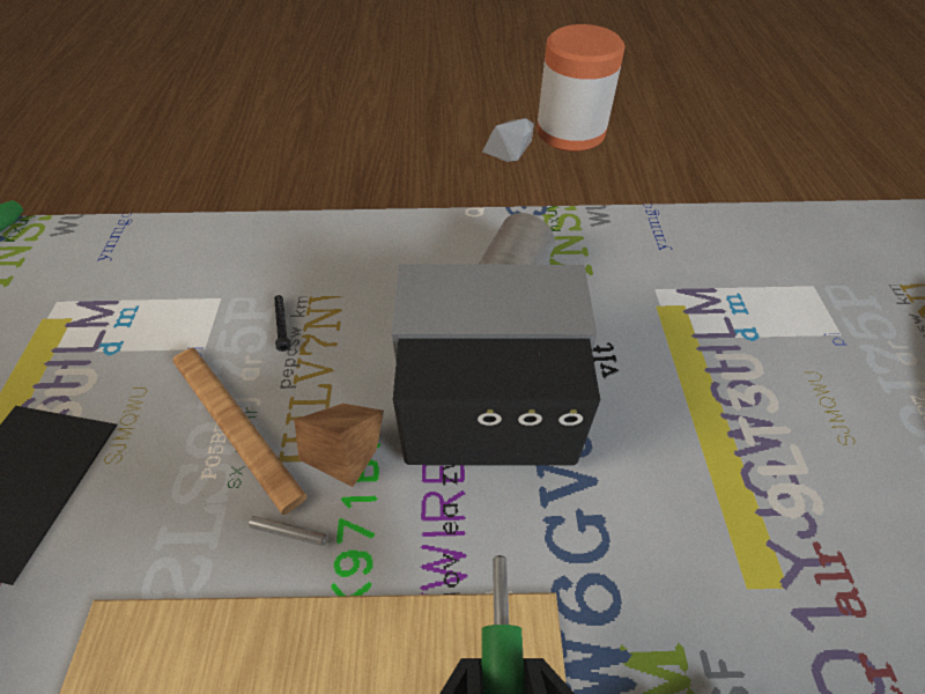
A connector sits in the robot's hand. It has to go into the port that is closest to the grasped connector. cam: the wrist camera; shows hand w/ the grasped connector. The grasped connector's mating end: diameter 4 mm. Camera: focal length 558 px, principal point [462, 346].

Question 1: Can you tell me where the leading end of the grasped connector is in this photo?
[499, 556]
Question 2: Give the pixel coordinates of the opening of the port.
[489, 419]
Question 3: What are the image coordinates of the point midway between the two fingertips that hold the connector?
[502, 670]
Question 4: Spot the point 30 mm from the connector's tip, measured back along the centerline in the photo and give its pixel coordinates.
[503, 682]
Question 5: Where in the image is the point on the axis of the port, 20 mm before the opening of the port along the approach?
[491, 477]
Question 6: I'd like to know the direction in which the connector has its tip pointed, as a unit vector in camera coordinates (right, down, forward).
[0.01, -0.80, 0.61]
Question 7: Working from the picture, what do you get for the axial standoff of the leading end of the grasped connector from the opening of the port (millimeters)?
42.6 mm
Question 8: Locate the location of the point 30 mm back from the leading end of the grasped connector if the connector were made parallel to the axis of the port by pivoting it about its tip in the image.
[504, 682]
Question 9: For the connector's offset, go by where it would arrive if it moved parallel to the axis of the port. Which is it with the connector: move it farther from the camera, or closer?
Move it closer to the camera, 2.3 mm.
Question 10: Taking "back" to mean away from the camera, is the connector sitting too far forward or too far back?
too far back
